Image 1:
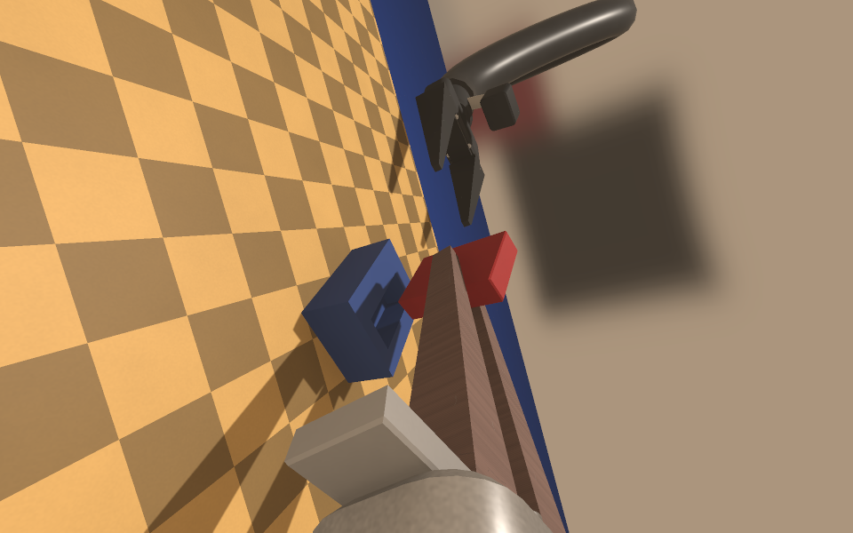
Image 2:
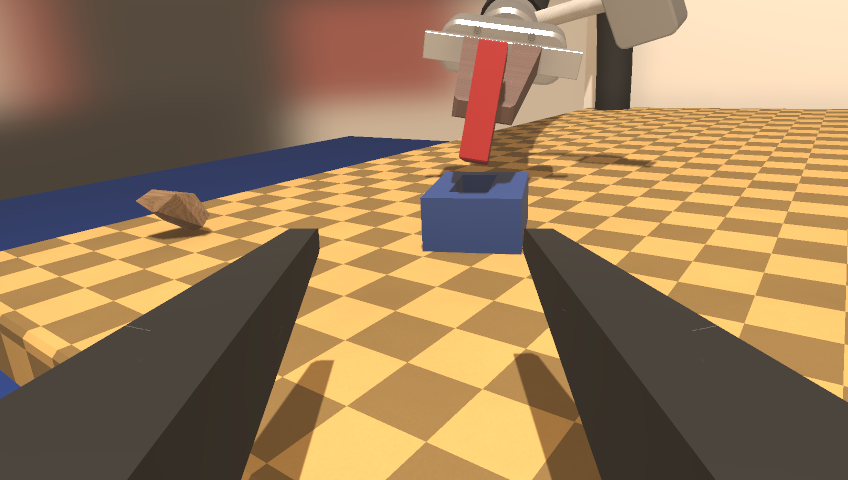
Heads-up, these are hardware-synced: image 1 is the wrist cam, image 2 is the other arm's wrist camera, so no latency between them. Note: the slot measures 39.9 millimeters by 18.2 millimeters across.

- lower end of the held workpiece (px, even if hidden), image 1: (417, 287)
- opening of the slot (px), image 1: (391, 308)
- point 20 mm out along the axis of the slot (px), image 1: (427, 300)
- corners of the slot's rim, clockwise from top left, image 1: (395, 272), (408, 299), (387, 349), (370, 319)
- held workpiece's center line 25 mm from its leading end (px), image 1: (456, 276)
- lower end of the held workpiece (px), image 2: (474, 162)
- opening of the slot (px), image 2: (474, 182)
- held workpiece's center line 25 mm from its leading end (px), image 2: (483, 107)
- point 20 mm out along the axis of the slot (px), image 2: (473, 141)
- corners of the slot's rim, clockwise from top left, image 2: (462, 174), (497, 174), (488, 192), (448, 192)
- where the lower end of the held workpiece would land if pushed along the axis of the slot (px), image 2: (474, 188)
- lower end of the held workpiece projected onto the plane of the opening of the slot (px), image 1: (396, 292)
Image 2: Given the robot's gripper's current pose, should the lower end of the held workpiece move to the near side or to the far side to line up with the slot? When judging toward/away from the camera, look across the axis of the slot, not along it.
far side
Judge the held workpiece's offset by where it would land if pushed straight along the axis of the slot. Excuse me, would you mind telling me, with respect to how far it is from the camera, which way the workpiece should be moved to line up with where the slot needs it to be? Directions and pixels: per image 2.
Farther from the camera
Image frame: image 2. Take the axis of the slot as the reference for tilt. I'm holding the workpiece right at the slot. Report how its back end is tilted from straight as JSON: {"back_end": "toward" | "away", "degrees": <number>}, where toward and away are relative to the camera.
{"back_end": "away", "degrees": 12}
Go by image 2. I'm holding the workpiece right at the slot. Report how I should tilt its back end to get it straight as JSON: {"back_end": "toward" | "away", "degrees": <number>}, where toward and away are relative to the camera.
{"back_end": "toward", "degrees": 12}
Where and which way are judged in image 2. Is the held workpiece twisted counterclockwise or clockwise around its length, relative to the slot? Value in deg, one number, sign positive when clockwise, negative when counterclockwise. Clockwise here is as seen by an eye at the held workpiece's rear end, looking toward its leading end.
-5
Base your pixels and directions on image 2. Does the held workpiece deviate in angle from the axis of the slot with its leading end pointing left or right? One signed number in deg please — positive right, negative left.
-11
